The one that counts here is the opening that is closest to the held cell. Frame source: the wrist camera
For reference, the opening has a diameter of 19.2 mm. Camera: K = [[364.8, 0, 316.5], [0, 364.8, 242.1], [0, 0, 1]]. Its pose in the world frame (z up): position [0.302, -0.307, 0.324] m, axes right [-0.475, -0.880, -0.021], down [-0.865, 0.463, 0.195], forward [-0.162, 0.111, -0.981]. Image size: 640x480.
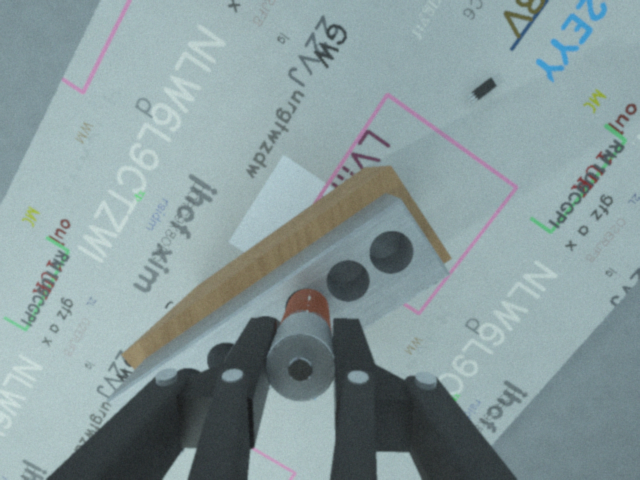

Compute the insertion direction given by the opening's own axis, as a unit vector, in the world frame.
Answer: [0.00, 0.00, -1.00]
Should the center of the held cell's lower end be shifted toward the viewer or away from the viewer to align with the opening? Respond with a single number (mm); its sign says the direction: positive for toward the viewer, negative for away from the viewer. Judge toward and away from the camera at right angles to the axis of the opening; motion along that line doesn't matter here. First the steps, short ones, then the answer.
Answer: Tip at [308, 309], opening at [306, 308]
Gap along the axis ≈ 4.3 mm
Pushed straight in, it lands at [308, 305]
Its miss has a component of 3.4 px toward the viewer
Scale that way ≈ 2.1 px/mm
Offset = 3.4 / 2.1 = 1.6 mm
So: -1.6
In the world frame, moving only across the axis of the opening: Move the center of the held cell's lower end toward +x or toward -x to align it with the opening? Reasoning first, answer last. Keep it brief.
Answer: Move to the right ≈ -0.8 mm, along [-0.58, -0.81, 0.00]
Move away from the viewer ≈ 1.6 mm, along [-0.81, 0.58, 0.00]
x: -0.8 × -0.58 + 1.6 × -0.81 = -0.8 mm
So: -x
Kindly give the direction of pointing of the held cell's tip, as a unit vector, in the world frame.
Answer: [-0.12, 0.08, -0.99]
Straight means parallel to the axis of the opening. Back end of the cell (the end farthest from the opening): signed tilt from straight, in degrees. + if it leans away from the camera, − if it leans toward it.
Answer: -8°
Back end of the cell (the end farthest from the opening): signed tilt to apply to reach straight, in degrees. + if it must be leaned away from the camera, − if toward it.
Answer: 8°
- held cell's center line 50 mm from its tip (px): [302, 348]
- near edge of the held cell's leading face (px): [310, 288]
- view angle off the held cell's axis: 13°
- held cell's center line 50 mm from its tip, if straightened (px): [300, 371]
